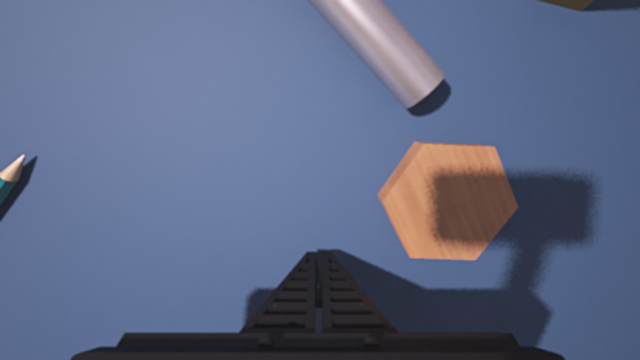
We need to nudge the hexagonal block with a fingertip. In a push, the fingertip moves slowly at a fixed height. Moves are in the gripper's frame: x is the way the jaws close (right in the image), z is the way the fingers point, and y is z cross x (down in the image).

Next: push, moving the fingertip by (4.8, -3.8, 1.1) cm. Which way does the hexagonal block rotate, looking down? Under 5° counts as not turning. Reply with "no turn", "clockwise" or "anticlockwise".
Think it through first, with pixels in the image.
The push goes from (318, 255) to (417, 180).
In the image, it goes mostly right.
The center of mass is at (445, 200).
The push's line passes above the center of mass.
Pushing right, above the center of mass, turns it clockwise.
Answer: clockwise

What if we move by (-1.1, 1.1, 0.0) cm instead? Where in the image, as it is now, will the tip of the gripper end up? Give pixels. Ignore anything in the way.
(297, 272)

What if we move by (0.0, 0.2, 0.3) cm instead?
(318, 254)

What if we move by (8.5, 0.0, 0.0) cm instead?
(484, 256)
